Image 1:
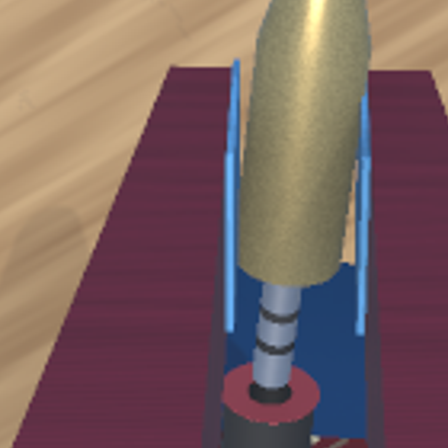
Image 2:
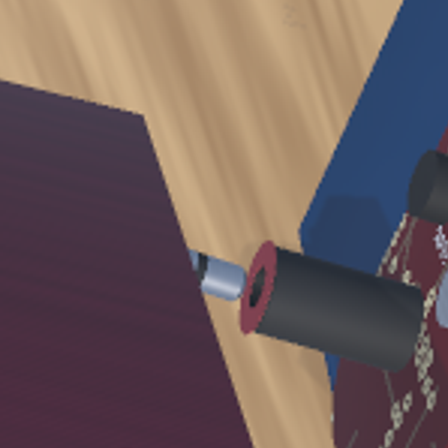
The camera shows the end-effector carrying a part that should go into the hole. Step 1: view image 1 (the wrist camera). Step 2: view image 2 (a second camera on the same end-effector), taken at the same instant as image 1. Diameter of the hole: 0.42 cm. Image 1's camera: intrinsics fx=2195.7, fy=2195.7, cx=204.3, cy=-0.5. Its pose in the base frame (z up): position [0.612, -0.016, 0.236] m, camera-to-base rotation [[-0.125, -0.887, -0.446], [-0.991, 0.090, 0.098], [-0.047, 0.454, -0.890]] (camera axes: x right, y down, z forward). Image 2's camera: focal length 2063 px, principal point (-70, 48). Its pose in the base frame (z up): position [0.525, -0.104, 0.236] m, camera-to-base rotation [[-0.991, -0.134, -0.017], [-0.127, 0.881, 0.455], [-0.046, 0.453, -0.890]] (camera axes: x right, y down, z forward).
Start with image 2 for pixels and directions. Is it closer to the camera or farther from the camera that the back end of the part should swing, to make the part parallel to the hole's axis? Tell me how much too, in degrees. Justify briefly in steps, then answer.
Tip at (241, 285)
10 mm back along its center line: (143, 253)
If it were straight, that would be at (141, 257)
The difference has a component of 0.6 px closer to the camera
At about 2.31 px/mm, that's 0.6 / 2.31 = 0.3 mm
Its back end leans asin(0.3 / 10) = 2° that way, so its tip points farther from the camera
So: Farther, 2°
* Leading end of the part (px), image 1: (270, 380)
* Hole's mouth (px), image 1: (269, 391)
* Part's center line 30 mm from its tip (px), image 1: (306, 101)
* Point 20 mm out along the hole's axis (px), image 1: (282, 210)
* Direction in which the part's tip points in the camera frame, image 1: [-0.09, 0.88, 0.46]
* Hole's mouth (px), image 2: (257, 287)
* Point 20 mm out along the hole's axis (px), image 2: (57, 230)
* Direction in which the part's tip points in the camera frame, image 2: [0.94, 0.32, 0.12]
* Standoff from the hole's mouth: 1.6 mm
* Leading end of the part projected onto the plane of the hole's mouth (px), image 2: (258, 290)
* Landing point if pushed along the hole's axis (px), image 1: (269, 395)
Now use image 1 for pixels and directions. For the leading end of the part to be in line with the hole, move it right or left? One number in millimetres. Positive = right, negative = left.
0.0
